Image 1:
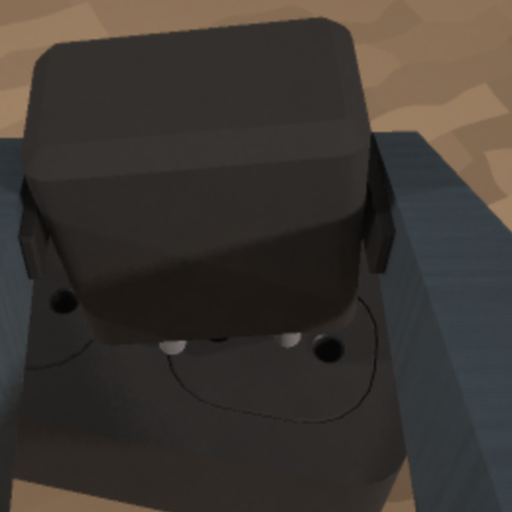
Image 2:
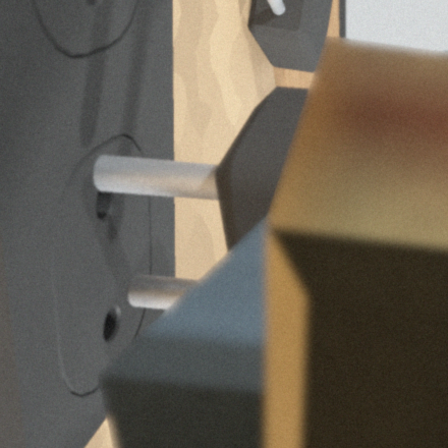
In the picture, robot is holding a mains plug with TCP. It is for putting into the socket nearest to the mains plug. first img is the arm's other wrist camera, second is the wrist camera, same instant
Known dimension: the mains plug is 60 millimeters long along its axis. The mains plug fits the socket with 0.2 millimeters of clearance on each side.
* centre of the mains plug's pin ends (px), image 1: [229, 340]
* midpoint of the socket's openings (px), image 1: [272, 338]
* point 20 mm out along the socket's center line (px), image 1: [278, 273]
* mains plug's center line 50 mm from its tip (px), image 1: [198, 140]
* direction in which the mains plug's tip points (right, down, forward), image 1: [0.12, 0.61, 0.78]
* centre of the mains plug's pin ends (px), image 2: [116, 234]
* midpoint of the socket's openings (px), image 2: [109, 265]
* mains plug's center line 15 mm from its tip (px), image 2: [229, 244]
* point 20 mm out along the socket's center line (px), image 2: [252, 286]
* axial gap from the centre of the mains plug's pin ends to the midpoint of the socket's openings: 3 mm
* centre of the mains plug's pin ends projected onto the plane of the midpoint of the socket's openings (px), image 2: [94, 231]
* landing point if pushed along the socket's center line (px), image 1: [229, 349]
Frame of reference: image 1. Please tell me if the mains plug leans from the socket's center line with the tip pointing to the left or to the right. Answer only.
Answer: right
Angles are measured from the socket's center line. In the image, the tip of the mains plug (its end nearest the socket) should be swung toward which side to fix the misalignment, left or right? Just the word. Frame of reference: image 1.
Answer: left
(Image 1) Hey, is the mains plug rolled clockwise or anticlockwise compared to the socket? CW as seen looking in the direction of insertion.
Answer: anticlockwise
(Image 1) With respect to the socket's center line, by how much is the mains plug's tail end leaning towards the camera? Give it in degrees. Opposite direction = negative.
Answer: 1.1
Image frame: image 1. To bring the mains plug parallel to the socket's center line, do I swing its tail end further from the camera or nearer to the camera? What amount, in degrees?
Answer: further, 1.1°
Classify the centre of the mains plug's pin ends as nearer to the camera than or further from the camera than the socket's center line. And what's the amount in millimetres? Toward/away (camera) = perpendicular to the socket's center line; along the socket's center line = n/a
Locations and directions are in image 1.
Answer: nearer, 3 mm
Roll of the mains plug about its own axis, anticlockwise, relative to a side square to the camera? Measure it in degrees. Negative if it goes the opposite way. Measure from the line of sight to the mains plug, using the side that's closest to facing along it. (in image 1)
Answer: -5.5
